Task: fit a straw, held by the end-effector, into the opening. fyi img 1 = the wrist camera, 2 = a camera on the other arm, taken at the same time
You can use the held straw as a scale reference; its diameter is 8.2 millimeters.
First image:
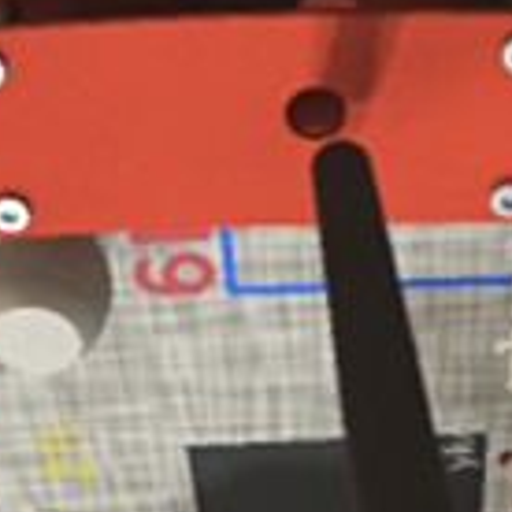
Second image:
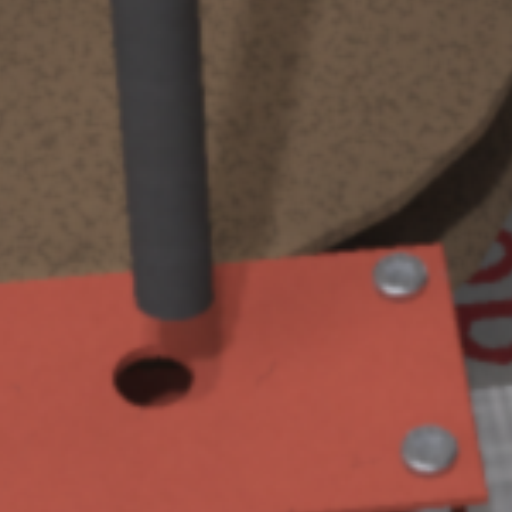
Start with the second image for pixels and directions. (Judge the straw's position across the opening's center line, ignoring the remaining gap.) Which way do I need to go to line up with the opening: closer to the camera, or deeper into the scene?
Deeper into the scene.
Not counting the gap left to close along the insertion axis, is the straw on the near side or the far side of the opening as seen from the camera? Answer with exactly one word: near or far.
near
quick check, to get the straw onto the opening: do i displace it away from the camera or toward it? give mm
away from the camera, 0.9 mm
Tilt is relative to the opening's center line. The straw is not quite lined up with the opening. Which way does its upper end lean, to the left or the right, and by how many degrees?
To the right, 2°
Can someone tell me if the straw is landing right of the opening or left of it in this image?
It's landing right of it.
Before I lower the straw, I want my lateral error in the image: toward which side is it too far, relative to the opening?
The right.
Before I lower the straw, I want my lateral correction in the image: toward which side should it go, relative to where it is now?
The left.
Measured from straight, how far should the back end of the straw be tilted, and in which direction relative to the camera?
13°, toward the camera
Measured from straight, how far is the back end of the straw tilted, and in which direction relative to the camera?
13°, away from the camera
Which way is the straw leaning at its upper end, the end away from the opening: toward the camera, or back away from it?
Back away from it
